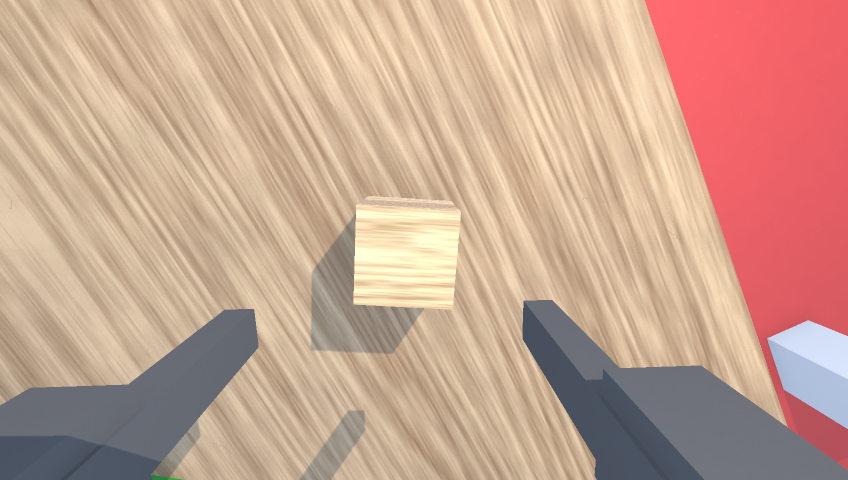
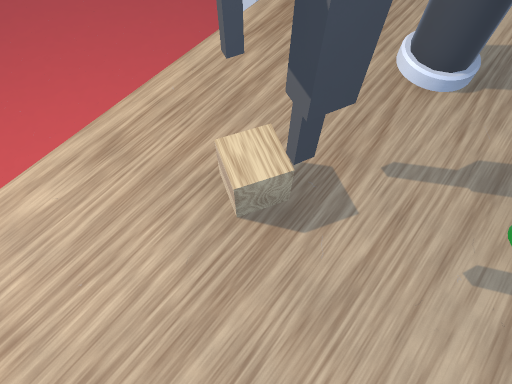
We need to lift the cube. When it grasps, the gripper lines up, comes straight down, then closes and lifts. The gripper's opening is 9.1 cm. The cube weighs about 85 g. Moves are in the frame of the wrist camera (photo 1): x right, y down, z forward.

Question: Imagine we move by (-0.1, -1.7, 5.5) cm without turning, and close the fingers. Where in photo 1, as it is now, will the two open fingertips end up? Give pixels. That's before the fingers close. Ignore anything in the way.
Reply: (305, 267) and (491, 261)

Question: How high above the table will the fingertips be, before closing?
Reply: 6.0 cm

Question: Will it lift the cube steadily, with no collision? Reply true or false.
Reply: false
